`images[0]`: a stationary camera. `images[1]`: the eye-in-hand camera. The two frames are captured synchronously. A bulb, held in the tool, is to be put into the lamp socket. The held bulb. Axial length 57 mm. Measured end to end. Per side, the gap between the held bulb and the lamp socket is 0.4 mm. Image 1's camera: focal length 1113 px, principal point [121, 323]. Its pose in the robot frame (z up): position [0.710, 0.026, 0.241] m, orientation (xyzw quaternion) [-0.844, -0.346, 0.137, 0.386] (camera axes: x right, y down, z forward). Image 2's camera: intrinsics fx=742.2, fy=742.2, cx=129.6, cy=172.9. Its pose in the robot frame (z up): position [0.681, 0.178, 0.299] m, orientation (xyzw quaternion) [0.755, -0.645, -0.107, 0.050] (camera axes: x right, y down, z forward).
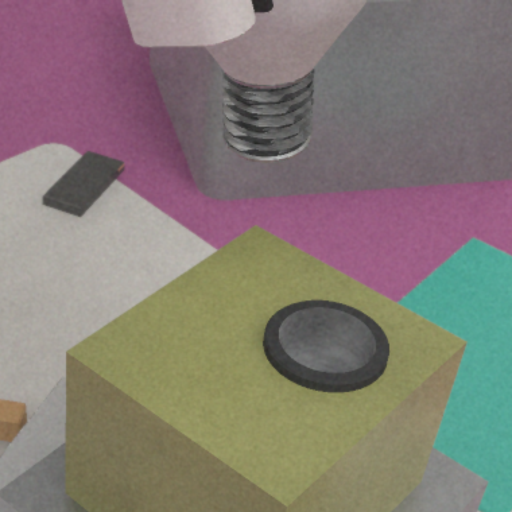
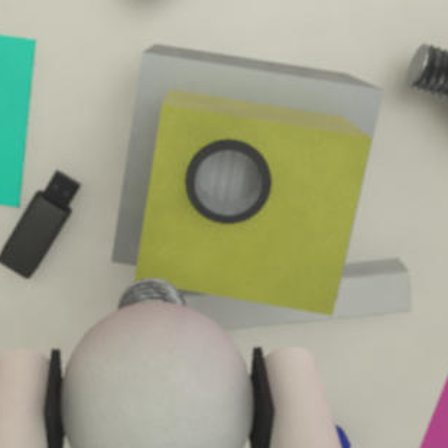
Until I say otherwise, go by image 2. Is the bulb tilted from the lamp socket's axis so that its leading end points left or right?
left
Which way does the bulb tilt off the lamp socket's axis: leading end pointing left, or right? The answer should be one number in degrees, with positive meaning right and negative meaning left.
-6
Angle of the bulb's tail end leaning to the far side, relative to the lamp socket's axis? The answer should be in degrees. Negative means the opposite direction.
+4
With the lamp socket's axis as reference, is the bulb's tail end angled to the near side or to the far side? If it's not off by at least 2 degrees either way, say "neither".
far side
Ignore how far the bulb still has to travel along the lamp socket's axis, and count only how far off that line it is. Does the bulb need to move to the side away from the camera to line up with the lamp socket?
No
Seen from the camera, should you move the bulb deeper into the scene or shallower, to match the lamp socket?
Shallower
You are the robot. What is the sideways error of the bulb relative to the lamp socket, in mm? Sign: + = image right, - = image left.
-18 mm
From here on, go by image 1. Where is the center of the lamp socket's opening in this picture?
[327, 339]
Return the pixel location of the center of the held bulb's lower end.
[267, 138]
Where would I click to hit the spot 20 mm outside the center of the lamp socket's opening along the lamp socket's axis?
[345, 252]
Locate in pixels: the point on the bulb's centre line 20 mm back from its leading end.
[268, 44]
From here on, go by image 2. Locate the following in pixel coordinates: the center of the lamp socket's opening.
[228, 183]
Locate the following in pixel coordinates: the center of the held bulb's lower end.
[151, 307]
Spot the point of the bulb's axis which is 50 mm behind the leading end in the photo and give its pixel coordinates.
[158, 434]
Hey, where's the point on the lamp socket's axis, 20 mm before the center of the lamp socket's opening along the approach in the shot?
[230, 201]
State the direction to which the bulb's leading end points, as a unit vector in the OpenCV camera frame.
[0.00, -0.29, 0.96]
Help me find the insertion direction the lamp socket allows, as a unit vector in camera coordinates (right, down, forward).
[0.10, -0.21, 0.97]
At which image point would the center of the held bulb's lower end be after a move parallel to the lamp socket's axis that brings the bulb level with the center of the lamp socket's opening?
[157, 274]
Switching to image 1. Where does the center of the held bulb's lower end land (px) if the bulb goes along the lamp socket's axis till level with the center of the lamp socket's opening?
[253, 236]
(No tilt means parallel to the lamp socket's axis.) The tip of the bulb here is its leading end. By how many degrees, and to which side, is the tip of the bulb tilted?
6° to the right
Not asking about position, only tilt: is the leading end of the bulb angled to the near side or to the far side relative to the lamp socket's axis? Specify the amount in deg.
far side, 3 degrees
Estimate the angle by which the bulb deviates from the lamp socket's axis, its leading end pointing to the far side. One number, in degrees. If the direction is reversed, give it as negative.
+3
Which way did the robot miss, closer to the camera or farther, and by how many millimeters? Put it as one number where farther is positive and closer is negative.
+27 mm
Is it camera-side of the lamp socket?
No.
